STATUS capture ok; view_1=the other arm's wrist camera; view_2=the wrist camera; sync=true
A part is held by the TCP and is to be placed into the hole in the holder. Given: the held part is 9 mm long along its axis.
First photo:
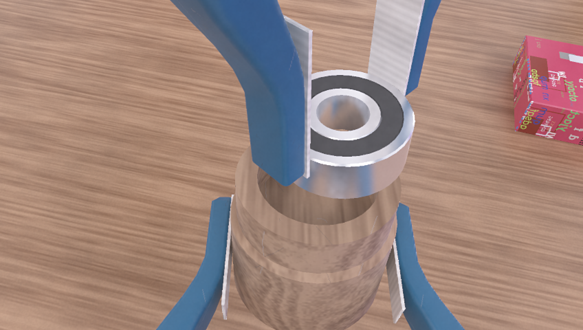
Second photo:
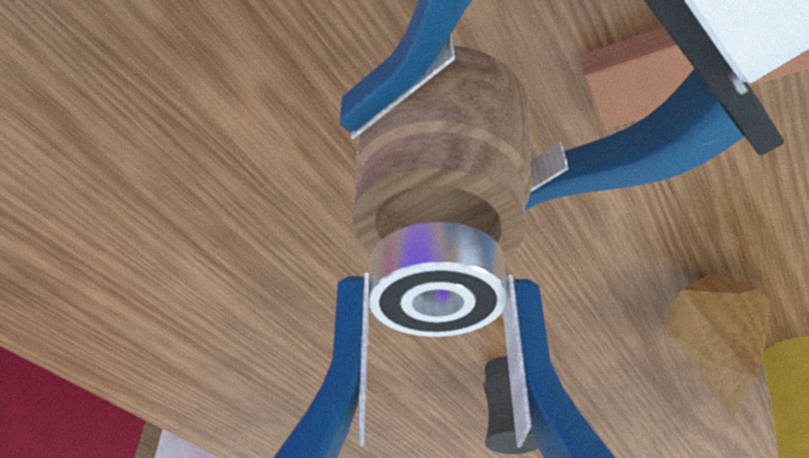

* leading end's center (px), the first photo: (340, 146)
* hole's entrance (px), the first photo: (318, 176)
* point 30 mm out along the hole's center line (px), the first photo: (332, 65)
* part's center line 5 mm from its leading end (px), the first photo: (341, 129)
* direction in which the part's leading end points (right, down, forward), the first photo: [0.02, 0.66, 0.75]
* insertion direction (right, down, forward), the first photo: [-0.05, 0.71, 0.70]
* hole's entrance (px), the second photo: (437, 227)
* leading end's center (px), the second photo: (436, 263)
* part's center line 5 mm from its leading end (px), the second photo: (437, 284)
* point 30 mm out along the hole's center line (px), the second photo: (428, 349)
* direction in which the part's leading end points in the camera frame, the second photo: [0.00, -0.79, 0.61]
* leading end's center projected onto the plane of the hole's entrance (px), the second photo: (440, 214)
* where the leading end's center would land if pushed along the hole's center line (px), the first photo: (333, 188)
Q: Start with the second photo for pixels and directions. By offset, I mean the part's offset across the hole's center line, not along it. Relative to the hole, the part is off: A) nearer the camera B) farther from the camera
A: A
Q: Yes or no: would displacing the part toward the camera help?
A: No
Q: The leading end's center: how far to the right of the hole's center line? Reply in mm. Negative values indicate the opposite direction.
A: 0.3
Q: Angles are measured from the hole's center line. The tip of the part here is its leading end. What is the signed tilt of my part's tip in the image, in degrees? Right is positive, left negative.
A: -5°
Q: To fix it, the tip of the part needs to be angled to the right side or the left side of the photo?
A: It needs to be angled to the right side.
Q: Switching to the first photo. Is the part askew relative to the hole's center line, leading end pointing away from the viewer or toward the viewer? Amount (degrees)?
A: away, 4°
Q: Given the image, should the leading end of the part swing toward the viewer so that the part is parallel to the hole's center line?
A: yes
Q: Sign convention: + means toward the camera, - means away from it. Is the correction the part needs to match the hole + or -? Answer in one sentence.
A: The correction is -.
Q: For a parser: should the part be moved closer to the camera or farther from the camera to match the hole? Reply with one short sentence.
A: It should be moved farther from the camera.
